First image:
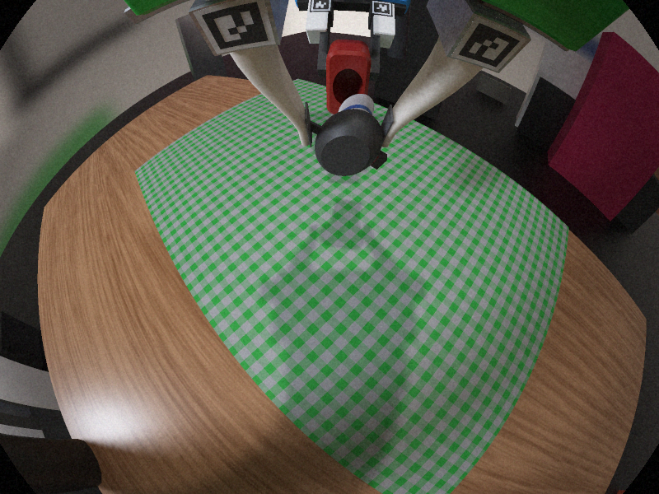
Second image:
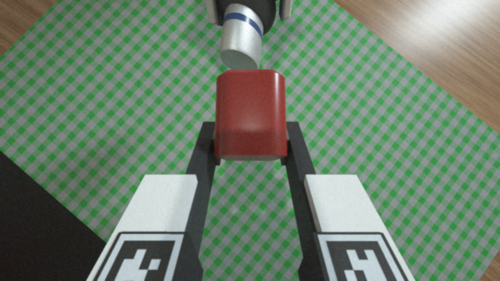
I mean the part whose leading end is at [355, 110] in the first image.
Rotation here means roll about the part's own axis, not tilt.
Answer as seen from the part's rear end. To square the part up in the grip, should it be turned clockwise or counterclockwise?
Counterclockwise
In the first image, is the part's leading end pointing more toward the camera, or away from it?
Away
